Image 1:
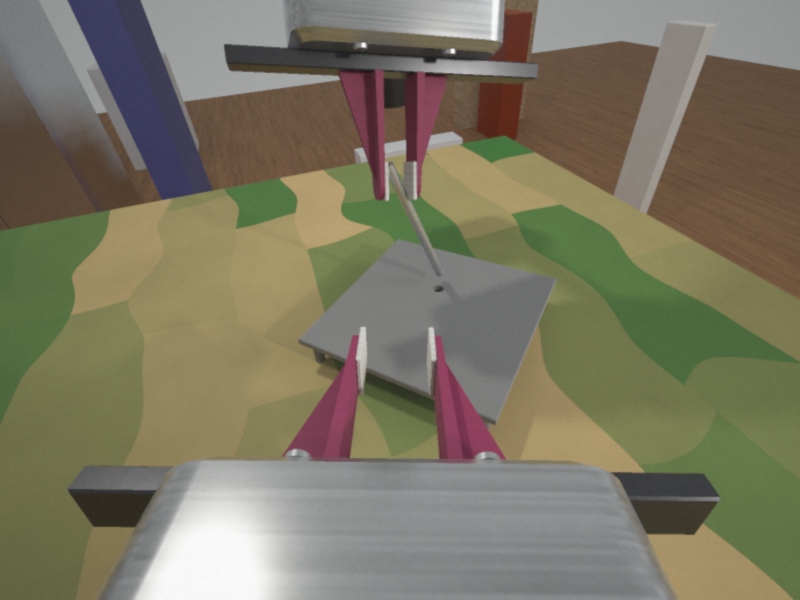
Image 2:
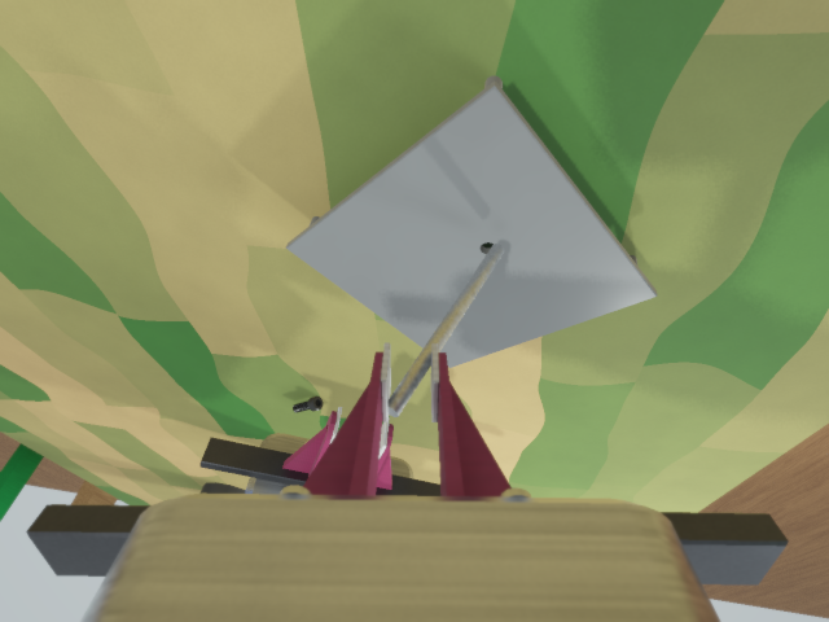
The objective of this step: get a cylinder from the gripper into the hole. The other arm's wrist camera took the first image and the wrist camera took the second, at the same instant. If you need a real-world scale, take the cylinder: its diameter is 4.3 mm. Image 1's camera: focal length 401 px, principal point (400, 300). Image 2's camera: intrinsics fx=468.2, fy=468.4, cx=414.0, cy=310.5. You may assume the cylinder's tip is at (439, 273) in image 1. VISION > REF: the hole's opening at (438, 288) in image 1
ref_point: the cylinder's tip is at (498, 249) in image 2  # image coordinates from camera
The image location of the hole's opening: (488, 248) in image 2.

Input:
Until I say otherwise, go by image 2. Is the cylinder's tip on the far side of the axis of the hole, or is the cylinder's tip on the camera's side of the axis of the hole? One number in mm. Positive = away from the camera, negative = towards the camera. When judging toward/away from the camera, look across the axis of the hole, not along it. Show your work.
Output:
Image 2: tip at (498, 249), hole at (488, 248)
Image 1: tip at (439, 273), hole at (438, 288)
Let g be the gap along the axis, d the offset away from image 2's camera, and s the offset to the right in image 2
s ≈ 3.2 mm
In image 2 it looks -0.1 mm out along the axis: 0.69 g + 0.72 d - 0.01 s = -0.1
In image 1 it looks 8.1 mm out along the axis: 0.78 g - 0.56 d + 0.27 s = 8.1
Solving: g = 5.5 mm, d = -5.3 mm
Answer: -5.3
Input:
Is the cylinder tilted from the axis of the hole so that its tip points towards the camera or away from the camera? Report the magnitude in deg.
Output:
away, 2°
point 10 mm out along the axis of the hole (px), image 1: (438, 273)
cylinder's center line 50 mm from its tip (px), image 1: (403, 196)
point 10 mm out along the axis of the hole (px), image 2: (486, 269)
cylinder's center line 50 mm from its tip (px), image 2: (423, 362)
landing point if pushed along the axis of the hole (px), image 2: (499, 237)
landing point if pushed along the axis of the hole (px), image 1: (439, 281)
